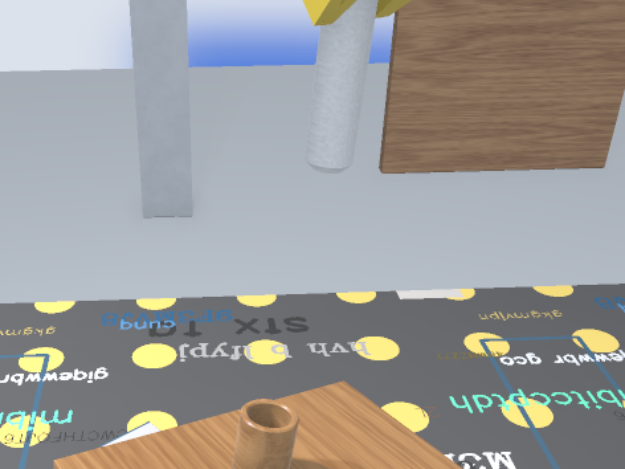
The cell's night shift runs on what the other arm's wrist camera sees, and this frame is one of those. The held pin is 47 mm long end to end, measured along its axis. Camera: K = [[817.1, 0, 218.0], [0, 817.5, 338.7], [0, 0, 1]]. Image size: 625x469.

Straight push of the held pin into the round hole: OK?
No. Tilt the held pin's rear end 2° right, pivoting on its tip. Move the held pin 3.2 mm left and 4.0 mm to the far side. Then guide it straight in.
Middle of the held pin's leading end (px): (327, 168)
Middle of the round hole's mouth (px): (269, 414)
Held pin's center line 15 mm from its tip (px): (337, 95)
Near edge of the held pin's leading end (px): (326, 173)
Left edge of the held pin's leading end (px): (311, 166)
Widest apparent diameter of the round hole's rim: 45 px
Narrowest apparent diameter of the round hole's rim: 24 px
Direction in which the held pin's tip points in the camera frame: [-0.07, 0.87, 0.49]
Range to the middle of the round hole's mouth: 20.5 cm
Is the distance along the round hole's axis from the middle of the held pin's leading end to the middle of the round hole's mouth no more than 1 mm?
No
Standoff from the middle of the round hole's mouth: 64.6 mm
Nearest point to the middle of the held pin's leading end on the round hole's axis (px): (313, 161)
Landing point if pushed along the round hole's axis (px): (281, 425)
